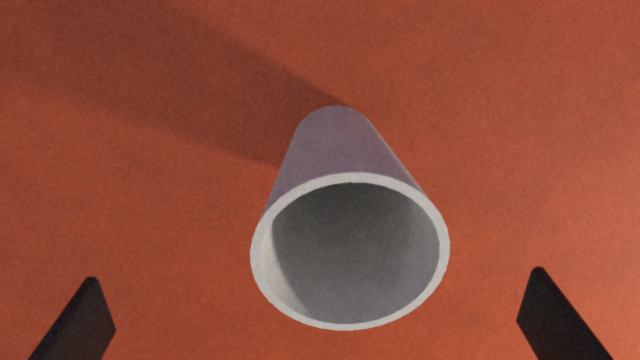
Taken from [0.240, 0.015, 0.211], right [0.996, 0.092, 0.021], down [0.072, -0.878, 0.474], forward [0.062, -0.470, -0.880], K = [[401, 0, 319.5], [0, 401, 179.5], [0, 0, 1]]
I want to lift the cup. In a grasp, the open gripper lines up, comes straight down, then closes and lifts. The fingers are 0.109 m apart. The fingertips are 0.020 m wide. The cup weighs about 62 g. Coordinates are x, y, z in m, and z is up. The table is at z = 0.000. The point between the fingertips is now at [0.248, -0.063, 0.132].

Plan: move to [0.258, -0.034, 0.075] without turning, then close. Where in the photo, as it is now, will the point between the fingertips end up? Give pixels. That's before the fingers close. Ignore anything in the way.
[350, 122]

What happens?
A finger catches its edge, and pushes it aside.
